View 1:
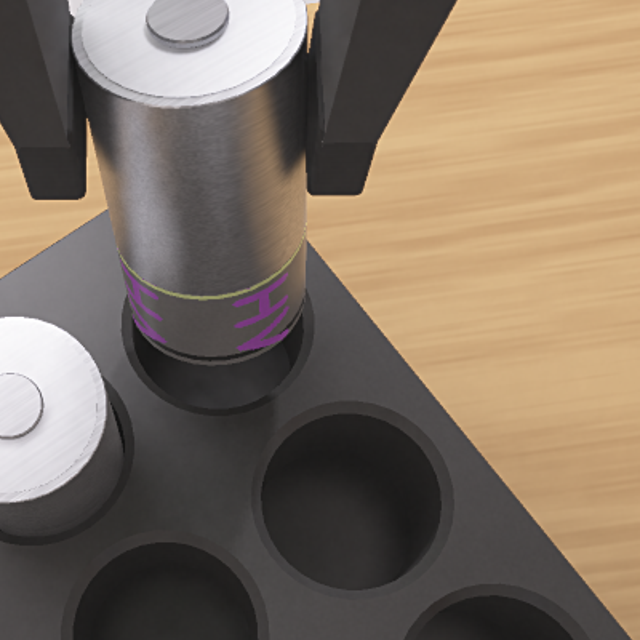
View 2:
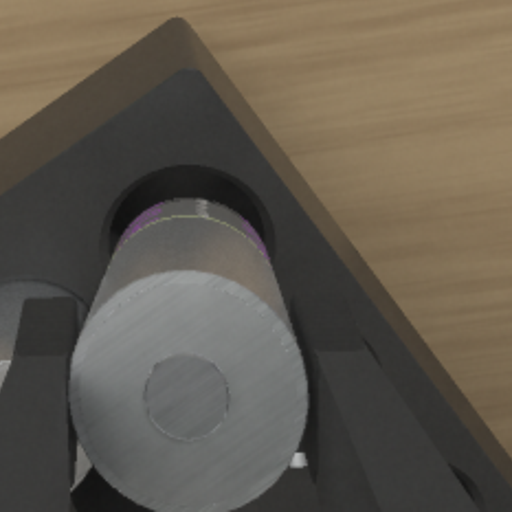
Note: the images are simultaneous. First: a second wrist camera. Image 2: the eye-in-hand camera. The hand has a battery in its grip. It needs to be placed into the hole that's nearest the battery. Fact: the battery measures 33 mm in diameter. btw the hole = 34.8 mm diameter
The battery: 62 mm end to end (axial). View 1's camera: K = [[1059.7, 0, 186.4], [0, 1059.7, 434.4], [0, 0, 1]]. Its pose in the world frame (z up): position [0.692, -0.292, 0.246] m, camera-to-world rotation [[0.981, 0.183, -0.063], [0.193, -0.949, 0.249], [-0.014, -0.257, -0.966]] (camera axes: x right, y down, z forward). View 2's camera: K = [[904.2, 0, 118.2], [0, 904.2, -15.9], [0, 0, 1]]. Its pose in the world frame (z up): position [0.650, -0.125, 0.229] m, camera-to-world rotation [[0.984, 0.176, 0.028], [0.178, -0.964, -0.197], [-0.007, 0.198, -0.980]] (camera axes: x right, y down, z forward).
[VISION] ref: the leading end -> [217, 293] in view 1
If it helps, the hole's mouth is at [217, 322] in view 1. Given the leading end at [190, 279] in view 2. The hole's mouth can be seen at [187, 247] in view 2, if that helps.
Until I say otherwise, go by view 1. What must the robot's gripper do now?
Swing the battery's rear end 5 deg right and 15 deg closer to the camera, pivoting on its leading end. Then push it straight in.
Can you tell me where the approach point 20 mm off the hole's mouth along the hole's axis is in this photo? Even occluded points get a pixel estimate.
[219, 283]
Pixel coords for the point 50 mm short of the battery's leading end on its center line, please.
[194, 83]
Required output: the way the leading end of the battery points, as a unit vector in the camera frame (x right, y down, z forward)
[0.09, 0.50, 0.86]
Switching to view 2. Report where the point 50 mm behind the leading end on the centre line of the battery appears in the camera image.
[187, 365]
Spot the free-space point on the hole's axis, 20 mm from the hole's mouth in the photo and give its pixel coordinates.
[194, 296]
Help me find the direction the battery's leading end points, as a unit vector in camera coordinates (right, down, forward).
[0.09, 0.07, 0.99]
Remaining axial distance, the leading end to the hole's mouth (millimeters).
14 mm
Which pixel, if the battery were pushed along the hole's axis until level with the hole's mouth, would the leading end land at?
[186, 245]
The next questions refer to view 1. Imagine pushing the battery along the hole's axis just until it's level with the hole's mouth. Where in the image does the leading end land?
[216, 320]
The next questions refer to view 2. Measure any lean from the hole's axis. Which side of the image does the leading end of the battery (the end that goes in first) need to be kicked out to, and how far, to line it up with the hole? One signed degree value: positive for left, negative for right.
2°
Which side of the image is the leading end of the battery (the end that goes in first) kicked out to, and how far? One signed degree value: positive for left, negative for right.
-2°
